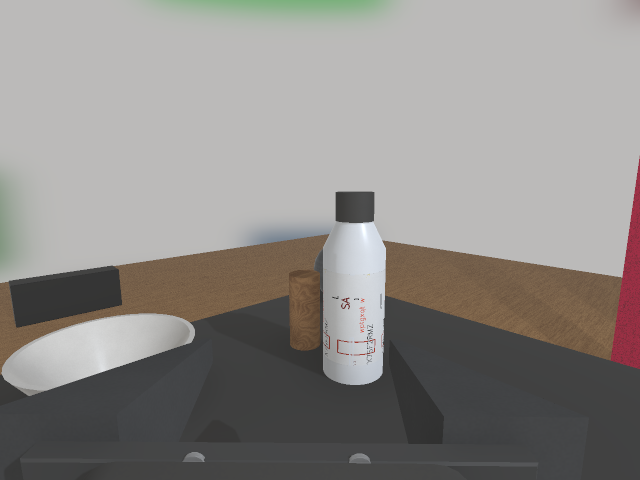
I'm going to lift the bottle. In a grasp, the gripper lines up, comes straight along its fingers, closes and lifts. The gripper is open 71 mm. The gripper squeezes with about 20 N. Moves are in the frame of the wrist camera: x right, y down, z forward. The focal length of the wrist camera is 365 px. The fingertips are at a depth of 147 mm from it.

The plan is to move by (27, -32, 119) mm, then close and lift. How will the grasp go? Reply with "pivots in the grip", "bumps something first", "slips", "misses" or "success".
success
